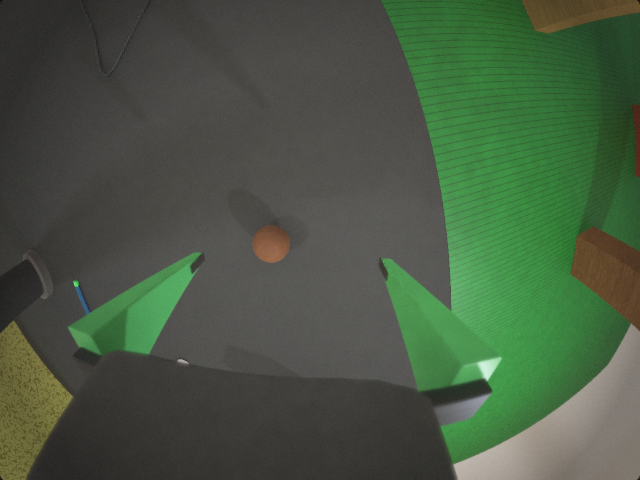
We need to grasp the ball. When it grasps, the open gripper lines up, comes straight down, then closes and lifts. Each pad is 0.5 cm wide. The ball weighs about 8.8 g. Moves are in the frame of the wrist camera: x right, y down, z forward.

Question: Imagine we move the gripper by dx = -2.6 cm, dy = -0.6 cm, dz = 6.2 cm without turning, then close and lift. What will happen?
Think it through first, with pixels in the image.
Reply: Open fingertips: (209, 243) and (329, 247)
Their height above the table: 1.5 cm
Way in: clear.
The fingers overlap it by 1.6 cm from their tips.
Width at the pads: 3.0 cm
Once gripped, the pads press on it head-on.
Weight: about 8.8 g
Center of mass: (271, 243), 0.2 cm horizontally from the middle of where it's gripped
The pads can hold that.
Answer: It's held firmly, and lifts cleanly.
